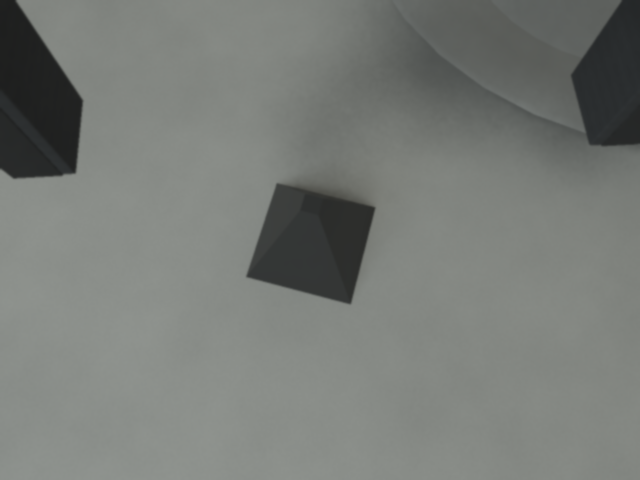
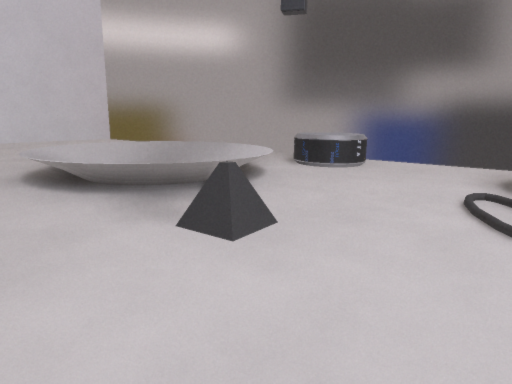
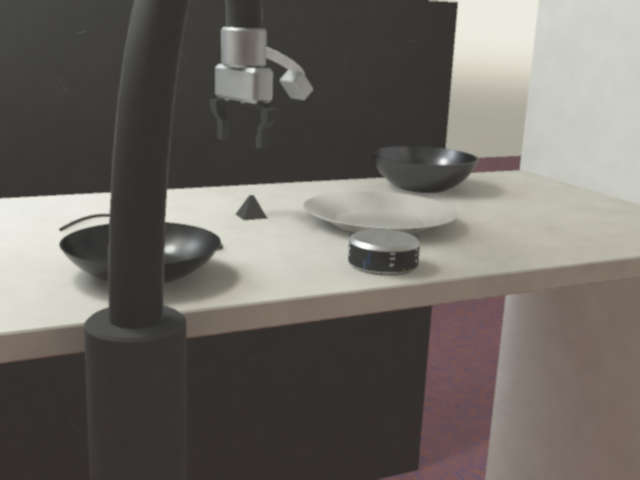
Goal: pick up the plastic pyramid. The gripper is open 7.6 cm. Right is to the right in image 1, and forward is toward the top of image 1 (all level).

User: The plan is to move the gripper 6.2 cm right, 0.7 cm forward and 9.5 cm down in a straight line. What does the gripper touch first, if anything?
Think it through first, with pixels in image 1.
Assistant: Path of the gripper's tip: [332, 123] to [518, 269]
Height above the table: 11.0 cm to 1.4 cm
Nothing is in the way.
Answer: Nothing
